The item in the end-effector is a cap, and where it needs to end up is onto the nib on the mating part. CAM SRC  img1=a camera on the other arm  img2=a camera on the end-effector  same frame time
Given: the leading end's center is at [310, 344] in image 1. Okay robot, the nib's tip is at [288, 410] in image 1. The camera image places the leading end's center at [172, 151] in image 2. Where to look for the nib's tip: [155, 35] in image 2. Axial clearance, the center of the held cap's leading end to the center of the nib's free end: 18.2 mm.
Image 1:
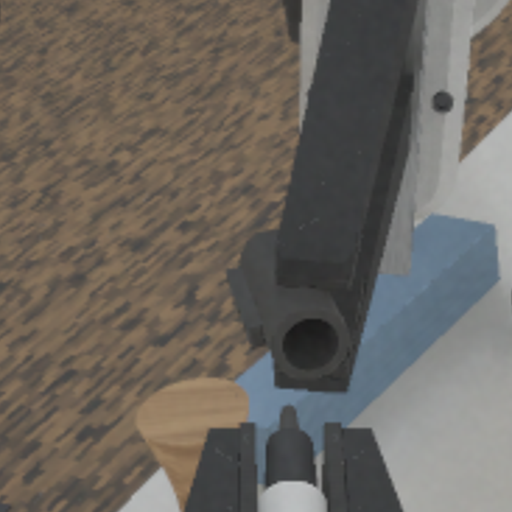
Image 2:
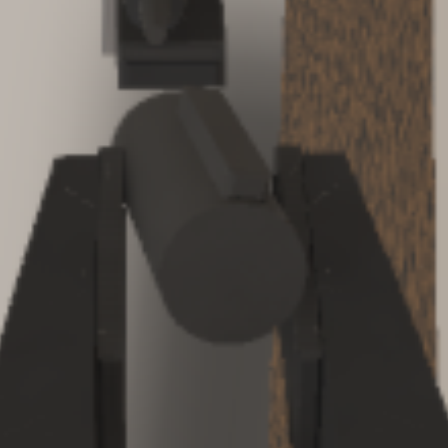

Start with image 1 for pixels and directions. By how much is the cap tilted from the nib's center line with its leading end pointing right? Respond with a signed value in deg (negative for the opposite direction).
9

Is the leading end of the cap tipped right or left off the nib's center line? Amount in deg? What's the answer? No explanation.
Right, 9 degrees

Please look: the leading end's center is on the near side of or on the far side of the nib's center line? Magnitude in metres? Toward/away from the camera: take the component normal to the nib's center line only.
Far side, 0.0015 m

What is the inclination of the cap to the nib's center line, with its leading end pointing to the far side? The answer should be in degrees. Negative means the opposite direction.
-7

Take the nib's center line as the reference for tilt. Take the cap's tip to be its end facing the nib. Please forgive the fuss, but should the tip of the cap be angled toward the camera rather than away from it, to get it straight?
No
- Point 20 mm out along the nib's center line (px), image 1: [285, 329]
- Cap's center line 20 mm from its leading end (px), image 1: [286, 290]
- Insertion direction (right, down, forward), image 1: [0.01, 0.56, -0.83]
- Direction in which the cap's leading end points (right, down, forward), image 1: [0.16, 0.44, -0.88]
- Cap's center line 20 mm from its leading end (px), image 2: [209, 225]
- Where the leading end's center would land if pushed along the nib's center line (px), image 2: [169, 68]
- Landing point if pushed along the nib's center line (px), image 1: [315, 419]

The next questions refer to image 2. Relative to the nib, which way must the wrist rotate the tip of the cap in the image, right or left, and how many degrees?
Right, 8 degrees

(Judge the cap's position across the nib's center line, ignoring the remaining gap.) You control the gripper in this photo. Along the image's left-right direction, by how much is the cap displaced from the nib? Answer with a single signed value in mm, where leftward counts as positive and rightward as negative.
-1.2 mm
